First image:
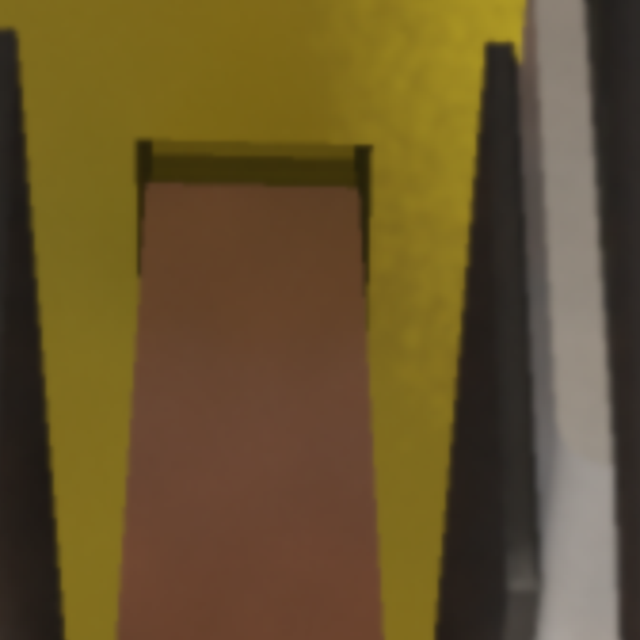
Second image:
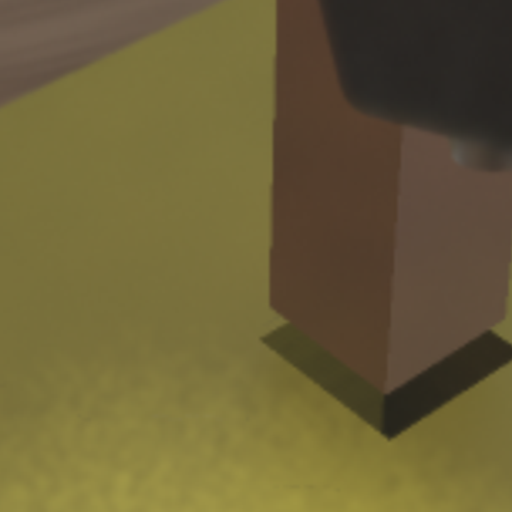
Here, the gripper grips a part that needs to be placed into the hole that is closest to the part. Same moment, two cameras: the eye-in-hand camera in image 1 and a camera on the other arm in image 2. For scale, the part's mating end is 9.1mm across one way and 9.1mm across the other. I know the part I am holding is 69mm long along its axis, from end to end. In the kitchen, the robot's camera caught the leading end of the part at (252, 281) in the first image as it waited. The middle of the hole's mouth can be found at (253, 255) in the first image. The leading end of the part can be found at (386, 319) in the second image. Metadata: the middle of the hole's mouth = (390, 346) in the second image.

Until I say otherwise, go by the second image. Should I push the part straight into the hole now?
Yes. It's lined up and straight, so slide it straight in.
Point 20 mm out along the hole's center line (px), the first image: (253, 469)
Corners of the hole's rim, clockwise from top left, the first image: (135, 139), (372, 144), (366, 365), (139, 360)
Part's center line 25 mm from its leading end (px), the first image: (250, 563)
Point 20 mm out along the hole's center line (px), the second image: (409, 46)
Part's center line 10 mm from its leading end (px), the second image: (395, 174)
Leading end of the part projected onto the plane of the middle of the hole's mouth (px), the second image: (385, 340)
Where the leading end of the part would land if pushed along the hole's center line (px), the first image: (252, 266)
